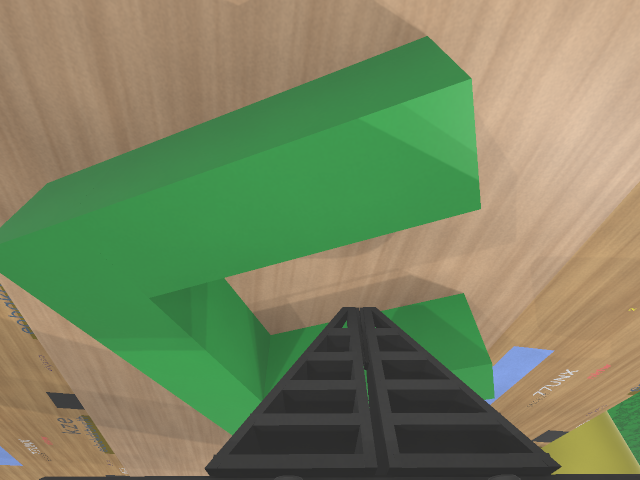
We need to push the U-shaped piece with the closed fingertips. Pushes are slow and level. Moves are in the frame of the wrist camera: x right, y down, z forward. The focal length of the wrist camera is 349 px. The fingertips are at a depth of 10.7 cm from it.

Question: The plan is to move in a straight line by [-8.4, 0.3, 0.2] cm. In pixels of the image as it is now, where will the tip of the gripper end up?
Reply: [88, 320]

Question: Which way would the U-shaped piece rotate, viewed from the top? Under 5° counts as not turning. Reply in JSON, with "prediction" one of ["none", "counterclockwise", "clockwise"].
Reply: {"prediction": "counterclockwise"}

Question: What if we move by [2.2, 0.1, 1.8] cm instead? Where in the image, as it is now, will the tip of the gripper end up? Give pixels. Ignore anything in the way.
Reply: [415, 302]

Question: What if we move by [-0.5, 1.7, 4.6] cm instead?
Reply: [336, 329]

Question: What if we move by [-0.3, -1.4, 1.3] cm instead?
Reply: [344, 262]
